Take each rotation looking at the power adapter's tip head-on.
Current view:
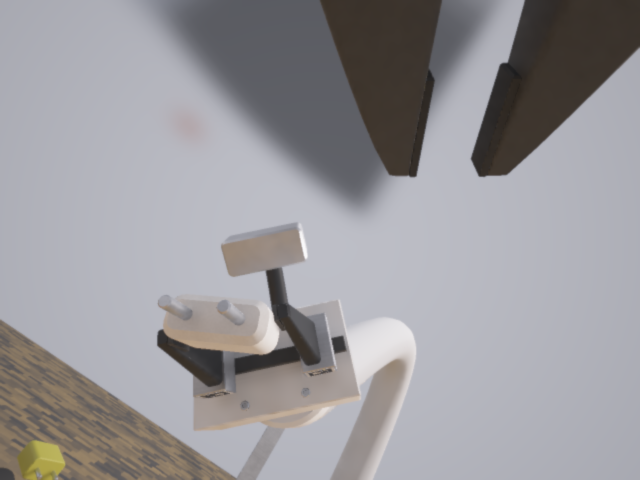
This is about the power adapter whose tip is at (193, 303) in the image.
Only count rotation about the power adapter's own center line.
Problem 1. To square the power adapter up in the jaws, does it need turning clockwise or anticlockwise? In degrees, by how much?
anticlockwise, 17 deg
